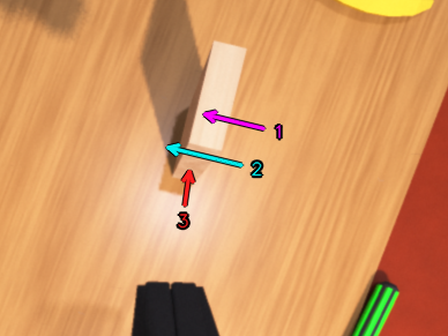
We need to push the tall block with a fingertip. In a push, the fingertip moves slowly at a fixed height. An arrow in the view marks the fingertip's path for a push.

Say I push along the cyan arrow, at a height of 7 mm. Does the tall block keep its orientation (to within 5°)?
No.
